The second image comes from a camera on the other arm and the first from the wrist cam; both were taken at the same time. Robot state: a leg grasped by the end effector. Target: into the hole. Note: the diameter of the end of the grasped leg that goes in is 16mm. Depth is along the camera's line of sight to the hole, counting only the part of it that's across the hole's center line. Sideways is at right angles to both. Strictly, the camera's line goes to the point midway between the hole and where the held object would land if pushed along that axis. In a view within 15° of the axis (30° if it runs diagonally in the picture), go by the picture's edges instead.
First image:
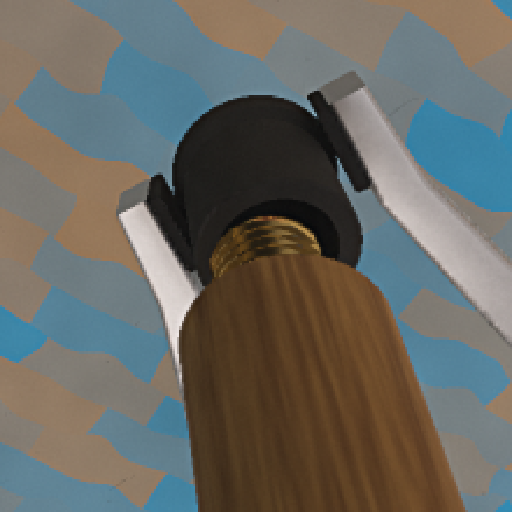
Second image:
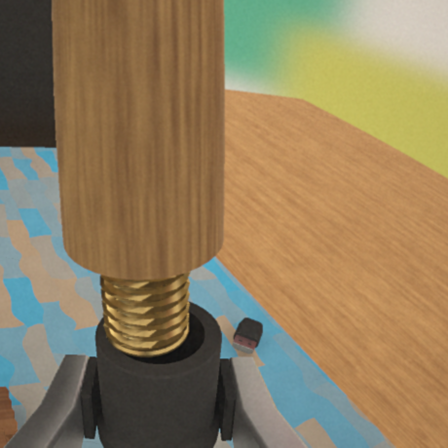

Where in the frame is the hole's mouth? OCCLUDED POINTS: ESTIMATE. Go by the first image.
(277, 252)
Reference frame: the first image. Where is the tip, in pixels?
(264, 260)
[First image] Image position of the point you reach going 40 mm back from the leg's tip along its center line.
(309, 447)
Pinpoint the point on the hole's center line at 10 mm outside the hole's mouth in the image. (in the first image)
(289, 289)
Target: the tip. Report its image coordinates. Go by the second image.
(146, 331)
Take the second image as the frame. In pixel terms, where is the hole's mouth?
(158, 332)
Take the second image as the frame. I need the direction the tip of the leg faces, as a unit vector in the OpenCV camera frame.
[0.00, 0.92, 0.40]
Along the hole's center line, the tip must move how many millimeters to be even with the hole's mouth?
0 mm
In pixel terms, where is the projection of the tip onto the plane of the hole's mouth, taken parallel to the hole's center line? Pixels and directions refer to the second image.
(146, 332)
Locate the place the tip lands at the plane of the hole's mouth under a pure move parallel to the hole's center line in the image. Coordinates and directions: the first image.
(264, 259)
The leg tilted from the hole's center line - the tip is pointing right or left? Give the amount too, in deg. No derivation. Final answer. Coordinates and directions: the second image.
Right, 1 degree
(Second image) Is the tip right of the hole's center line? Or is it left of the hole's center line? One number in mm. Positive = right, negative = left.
-2
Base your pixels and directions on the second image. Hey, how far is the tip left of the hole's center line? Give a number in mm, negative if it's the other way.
2
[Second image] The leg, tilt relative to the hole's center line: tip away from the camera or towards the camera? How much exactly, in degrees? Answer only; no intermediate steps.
Towards, 1 degree
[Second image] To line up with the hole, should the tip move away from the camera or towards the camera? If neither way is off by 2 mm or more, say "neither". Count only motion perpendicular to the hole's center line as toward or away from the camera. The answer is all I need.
neither
